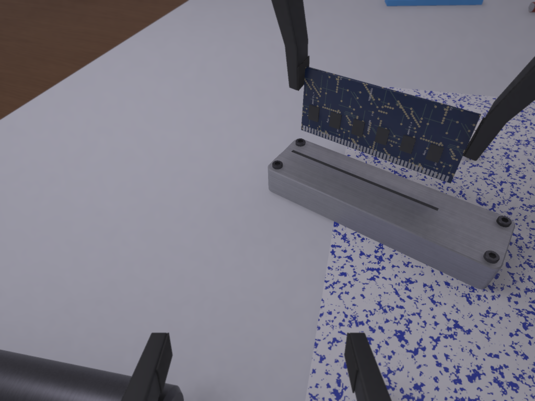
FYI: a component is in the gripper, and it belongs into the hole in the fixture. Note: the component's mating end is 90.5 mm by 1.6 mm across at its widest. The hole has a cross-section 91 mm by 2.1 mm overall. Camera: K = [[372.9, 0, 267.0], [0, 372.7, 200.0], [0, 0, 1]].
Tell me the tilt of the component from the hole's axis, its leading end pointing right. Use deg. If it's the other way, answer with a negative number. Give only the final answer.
-1
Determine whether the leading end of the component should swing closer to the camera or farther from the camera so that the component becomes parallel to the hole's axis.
farther
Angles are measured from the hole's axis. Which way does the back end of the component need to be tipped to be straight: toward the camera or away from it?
The back end needs to be tipped toward the camera.
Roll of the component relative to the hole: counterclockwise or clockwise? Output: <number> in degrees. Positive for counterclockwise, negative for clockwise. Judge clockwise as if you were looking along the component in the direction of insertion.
1
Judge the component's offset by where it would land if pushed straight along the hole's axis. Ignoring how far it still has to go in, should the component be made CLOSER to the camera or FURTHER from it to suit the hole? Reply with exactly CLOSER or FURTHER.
CLOSER
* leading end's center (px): (369, 153)
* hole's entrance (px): (358, 177)
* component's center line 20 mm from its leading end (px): (376, 123)
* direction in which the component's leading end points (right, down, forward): [0.00, 0.73, 0.69]
